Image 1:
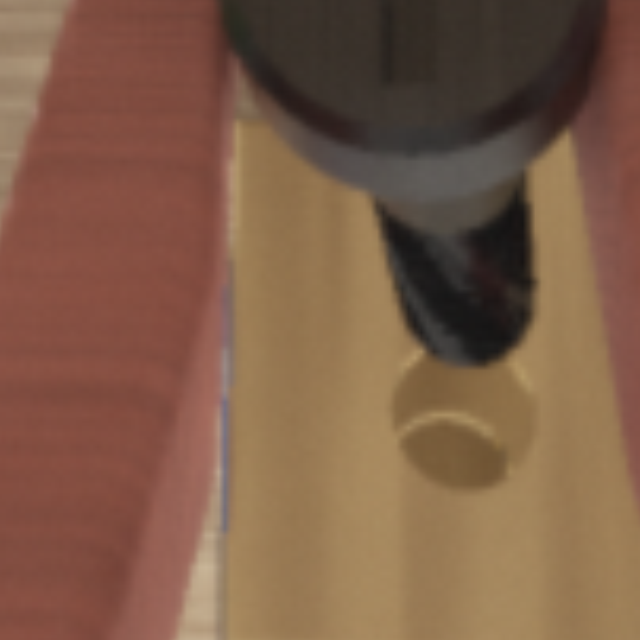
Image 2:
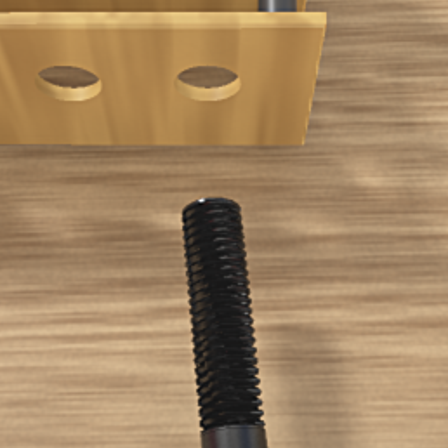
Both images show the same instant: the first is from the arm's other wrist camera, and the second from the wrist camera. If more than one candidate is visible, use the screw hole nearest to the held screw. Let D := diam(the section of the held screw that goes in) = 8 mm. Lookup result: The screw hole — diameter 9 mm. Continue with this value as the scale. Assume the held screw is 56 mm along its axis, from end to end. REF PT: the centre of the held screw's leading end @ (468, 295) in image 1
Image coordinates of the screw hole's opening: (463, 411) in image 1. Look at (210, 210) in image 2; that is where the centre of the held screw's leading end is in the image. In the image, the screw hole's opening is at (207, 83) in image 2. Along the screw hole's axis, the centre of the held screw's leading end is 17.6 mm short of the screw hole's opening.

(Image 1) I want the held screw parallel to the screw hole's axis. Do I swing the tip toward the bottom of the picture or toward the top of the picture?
down
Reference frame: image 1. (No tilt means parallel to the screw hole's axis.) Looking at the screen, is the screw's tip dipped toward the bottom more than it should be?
No
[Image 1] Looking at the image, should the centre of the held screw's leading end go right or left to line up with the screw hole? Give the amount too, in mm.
right, 0.5 mm
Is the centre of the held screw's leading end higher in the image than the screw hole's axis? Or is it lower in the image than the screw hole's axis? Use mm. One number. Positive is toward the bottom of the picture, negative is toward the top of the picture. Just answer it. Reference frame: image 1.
-1.9
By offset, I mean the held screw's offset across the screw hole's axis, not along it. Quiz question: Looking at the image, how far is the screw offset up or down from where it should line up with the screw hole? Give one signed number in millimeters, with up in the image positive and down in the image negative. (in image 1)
+1.9 mm
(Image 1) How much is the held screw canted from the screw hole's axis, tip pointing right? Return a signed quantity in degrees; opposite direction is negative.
6
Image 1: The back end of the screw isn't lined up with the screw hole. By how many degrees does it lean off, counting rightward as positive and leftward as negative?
-6°
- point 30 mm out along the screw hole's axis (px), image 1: (493, 265)
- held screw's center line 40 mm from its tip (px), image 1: (430, 77)
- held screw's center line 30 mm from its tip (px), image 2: (233, 439)
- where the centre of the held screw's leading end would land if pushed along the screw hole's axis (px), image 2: (211, 91)
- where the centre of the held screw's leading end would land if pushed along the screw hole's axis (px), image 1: (452, 378)
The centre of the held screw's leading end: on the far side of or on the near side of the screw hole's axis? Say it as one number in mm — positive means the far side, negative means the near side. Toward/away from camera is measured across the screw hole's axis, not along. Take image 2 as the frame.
1.9
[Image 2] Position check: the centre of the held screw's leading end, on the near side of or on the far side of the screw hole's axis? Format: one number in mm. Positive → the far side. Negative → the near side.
1.9
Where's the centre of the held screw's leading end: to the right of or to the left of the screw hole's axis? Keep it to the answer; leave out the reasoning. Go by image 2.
right
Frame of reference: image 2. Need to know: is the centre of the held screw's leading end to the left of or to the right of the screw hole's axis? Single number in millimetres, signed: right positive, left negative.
0.6
